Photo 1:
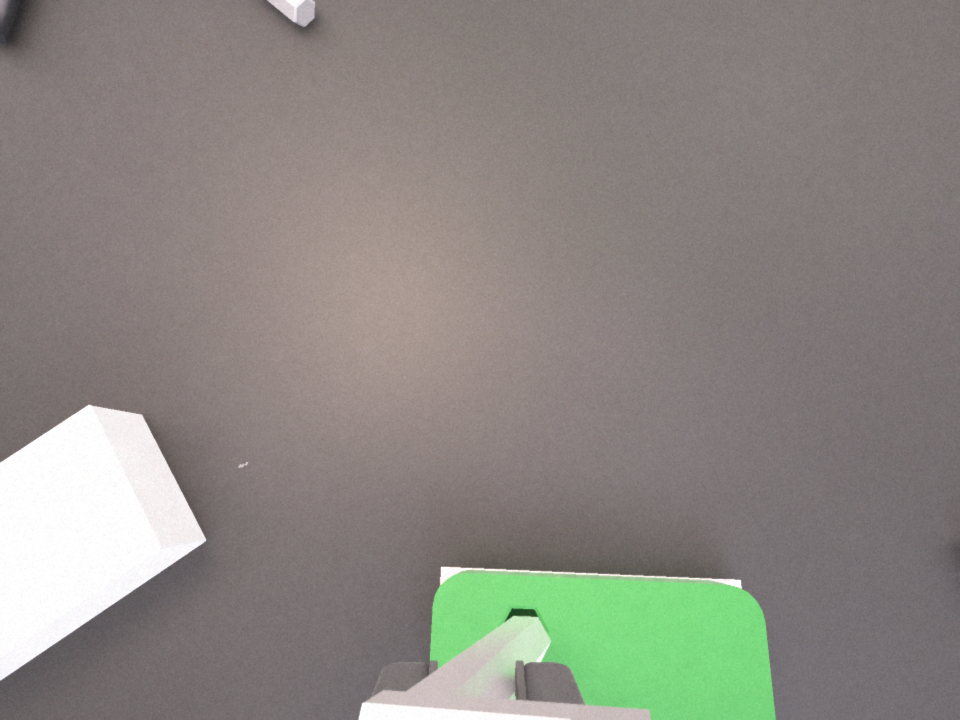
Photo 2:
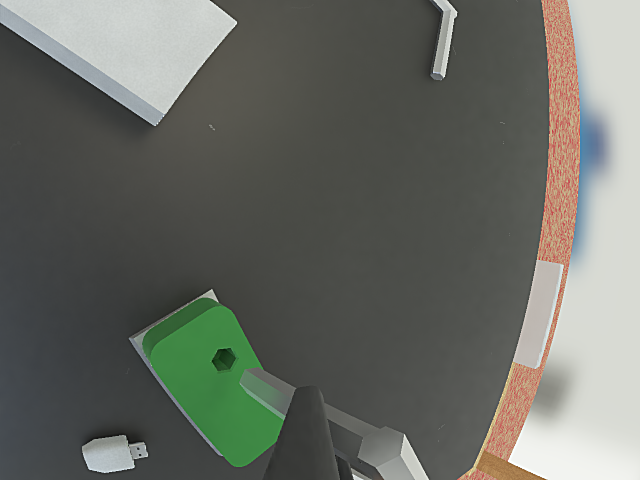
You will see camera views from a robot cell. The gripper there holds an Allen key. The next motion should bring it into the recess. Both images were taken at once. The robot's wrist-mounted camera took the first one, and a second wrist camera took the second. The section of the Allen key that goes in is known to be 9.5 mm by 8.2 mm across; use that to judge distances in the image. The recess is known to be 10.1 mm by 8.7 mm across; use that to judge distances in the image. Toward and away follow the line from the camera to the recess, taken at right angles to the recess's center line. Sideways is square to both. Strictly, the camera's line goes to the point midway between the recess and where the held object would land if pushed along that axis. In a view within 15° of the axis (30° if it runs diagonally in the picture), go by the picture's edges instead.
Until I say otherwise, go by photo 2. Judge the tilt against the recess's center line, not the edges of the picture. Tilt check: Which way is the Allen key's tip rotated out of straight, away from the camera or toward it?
The tip is rotated 10° away from the camera.
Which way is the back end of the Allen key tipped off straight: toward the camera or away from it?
The back end is tipped toward the camera.
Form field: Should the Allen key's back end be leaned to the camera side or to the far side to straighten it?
The back end should be leaned 10° to the far side.
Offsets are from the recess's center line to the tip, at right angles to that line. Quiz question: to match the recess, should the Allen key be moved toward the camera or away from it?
Toward it
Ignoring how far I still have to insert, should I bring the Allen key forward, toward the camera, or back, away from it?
I should bring it forward.
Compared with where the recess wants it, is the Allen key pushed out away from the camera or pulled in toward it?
Pushed out
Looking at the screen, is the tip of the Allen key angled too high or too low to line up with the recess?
Too low
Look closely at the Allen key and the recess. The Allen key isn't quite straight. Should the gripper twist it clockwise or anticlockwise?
clockwise
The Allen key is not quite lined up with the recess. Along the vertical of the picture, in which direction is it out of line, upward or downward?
Upward
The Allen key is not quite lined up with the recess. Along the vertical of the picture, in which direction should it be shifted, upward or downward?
Downward
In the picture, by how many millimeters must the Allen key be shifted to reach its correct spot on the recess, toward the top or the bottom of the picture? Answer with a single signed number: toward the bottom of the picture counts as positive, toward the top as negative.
+0.9 mm
